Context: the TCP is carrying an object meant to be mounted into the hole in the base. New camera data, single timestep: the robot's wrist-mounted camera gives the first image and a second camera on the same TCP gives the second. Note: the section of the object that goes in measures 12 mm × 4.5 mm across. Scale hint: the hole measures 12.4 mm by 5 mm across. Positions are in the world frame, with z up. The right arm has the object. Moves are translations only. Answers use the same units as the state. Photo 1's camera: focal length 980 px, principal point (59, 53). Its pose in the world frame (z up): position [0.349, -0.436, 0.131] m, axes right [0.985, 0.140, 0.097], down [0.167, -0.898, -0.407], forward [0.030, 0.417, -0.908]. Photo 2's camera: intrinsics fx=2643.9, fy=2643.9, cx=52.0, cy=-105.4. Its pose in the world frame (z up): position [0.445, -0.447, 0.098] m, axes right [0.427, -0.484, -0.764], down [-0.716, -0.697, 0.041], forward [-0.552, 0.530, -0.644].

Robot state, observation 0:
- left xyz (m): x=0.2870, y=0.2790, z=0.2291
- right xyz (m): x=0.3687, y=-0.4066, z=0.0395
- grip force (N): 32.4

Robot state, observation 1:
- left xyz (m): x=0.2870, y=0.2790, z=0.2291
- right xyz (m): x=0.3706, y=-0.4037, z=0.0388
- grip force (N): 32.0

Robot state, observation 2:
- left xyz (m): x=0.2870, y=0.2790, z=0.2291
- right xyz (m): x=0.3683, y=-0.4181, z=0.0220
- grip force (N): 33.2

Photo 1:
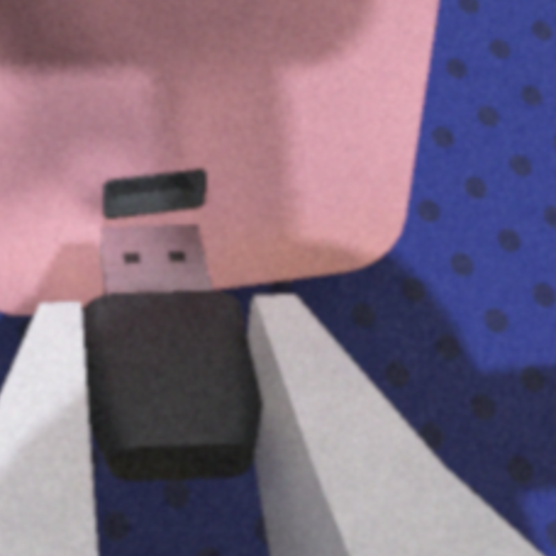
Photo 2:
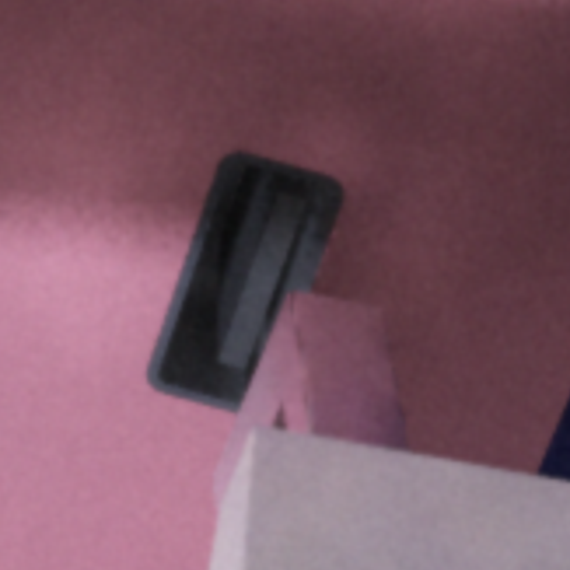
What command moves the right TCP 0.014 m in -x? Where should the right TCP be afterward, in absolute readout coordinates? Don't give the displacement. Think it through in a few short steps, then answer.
Now at x=0.3683, y=-0.4181, z=0.0220
Move by x=-0.0140, y=0.0000, z=0.0000
x: 0.3683 - 0.0140 = 0.3543
y: -0.4181 + 0.0000 = -0.4181
z: 0.0220 + 0.0000 = 0.0220
Final answer: x=0.3543, y=-0.4181, z=0.0220

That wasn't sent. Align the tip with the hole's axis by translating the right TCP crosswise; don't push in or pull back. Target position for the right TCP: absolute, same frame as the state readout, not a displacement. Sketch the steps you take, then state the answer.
Now at x=0.3683, y=-0.4181, z=0.0220
Move by x=0.0013, y=0.0025, z=0.0023
x: 0.3683 + 0.0013 = 0.3696
y: -0.4181 + 0.0025 = -0.4156
z: 0.0220 + 0.0023 = 0.0243
Final answer: x=0.3696, y=-0.4156, z=0.0243

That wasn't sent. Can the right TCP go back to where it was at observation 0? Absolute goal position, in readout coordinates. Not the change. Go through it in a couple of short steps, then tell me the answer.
Now at x=0.3683, y=-0.4181, z=0.0220
Move by x=0.0004, y=0.0115, z=0.0175
x: 0.3683 + 0.0004 = 0.3687
y: -0.4181 + 0.0115 = -0.4066
z: 0.0220 + 0.0175 = 0.0395
Final answer: x=0.3687, y=-0.4066, z=0.0395
